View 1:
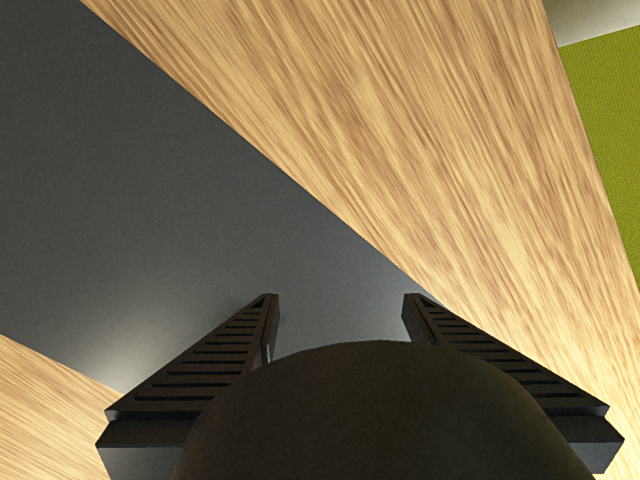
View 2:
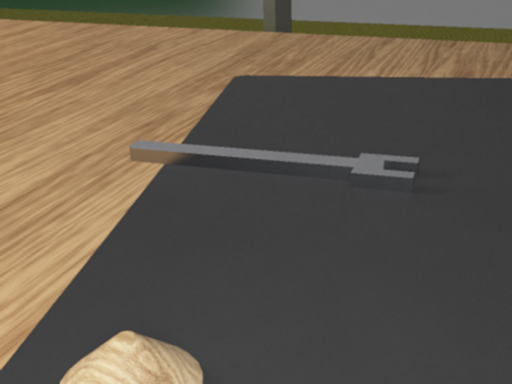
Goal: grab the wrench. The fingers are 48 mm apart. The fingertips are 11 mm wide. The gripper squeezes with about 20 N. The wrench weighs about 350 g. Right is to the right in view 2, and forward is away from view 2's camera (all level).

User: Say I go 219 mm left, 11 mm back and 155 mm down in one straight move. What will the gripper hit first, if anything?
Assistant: The wrench
